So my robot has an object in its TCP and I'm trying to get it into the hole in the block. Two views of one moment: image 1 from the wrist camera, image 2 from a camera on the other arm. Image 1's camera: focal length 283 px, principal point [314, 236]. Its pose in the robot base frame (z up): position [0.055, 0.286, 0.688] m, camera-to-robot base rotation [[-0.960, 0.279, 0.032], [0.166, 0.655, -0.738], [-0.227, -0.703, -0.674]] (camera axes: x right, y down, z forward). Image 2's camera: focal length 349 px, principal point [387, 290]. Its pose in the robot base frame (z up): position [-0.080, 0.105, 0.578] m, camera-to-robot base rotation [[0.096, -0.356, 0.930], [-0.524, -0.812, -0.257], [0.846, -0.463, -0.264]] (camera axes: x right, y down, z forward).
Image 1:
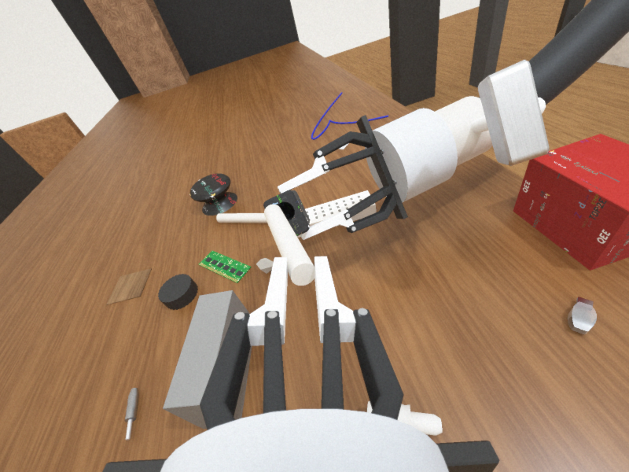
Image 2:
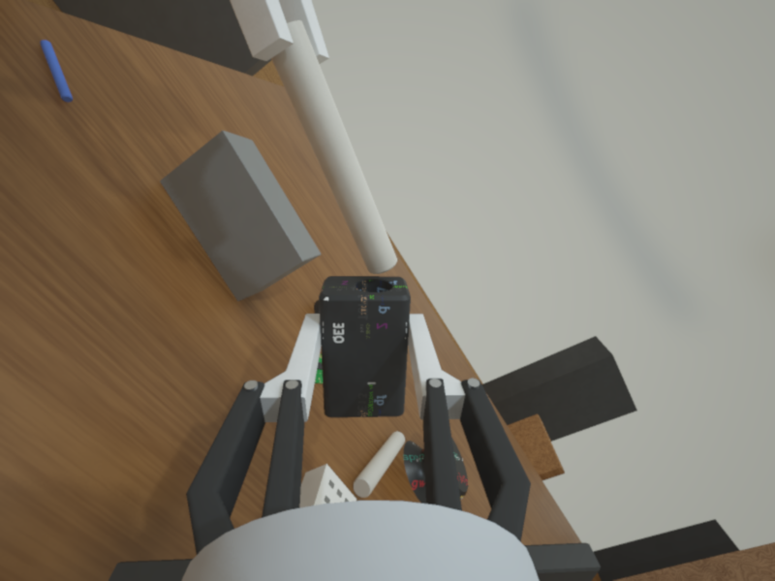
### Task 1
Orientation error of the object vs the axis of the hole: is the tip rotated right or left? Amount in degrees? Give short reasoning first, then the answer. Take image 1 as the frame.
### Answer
Tip at [272, 212]
50 mm back along its center line: [284, 235]
If it were straight, that would be at [263, 217]
The difference has a component of 18.9 px right
At about 1.29 px/mm, that's 18.9 / 1.29 = 14.7 mm
Its tail end leans asin(14.7 / 50) = 17° that way, so its tip points left
=> 17° left
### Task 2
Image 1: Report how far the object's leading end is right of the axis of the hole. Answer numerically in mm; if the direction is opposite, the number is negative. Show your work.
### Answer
Tip at [272, 212], hole at [284, 212]
Gap along the axis ≈ 7.3 mm
Pushed straight in, it lands at [273, 211]
Its miss has a component of 10.8 px left
Scale that way ≈ 1.04 px/mm
Offset = 10.8 / 1.04 = 10.4 mm
=> -10.4
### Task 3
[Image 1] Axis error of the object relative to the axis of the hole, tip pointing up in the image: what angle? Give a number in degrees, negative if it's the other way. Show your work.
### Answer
Tip at [272, 212]
50 mm back along its center line: [284, 235]
If it were straight, that would be at [263, 217]
The difference has a component of 18.7 px down in the image
At about 1.28 px/mm, that's 18.7 / 1.28 = 14.6 mm
Its tail end leans asin(14.6 / 50) = 17° that way, so its tip points up in the image
=> 17
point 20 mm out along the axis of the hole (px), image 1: [282, 213]
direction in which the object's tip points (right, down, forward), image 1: [-0.30, -0.43, 0.85]
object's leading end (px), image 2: [383, 266]
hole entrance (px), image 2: [374, 285]
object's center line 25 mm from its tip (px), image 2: [365, 223]
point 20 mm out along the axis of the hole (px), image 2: [374, 246]
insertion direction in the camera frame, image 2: [-0.03, 0.93, 0.36]
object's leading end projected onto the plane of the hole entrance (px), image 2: [382, 279]
